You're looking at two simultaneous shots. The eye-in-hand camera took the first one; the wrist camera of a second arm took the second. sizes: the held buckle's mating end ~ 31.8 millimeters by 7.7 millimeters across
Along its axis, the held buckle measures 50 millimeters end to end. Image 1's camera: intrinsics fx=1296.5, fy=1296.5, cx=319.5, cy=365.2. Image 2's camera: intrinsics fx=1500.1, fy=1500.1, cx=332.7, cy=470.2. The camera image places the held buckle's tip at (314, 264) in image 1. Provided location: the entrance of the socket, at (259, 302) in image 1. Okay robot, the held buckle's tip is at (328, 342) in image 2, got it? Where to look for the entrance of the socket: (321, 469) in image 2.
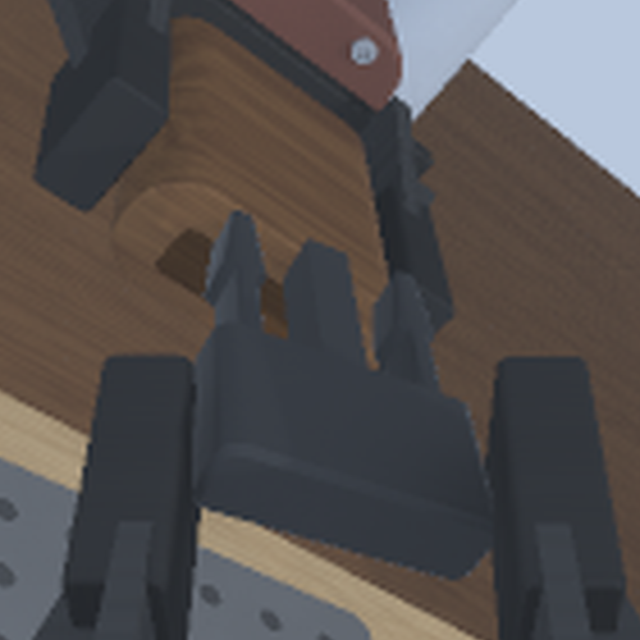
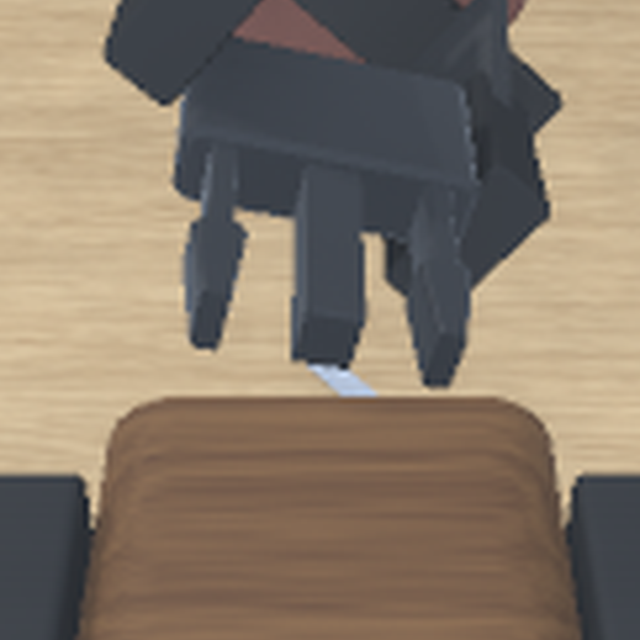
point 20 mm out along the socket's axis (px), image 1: (264, 389)
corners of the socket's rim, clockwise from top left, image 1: (188, 225), (362, 336), (323, 373), (150, 266)
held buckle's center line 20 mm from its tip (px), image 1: (327, 353)
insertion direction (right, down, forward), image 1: [-0.07, -0.63, 0.77]
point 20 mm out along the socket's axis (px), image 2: (322, 350)
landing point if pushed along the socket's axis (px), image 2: (328, 378)
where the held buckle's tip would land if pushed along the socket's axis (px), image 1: (311, 241)

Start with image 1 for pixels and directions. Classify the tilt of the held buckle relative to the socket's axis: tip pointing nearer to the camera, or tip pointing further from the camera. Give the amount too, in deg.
0 degrees

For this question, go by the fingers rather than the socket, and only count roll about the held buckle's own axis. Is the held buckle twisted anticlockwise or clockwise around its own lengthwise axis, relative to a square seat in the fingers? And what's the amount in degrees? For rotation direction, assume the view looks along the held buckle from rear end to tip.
clockwise, 28 degrees

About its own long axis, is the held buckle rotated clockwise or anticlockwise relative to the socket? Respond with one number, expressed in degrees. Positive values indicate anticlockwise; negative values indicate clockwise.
13

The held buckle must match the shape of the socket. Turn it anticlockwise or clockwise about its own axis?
clockwise

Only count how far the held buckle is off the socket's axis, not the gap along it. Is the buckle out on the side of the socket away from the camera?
No
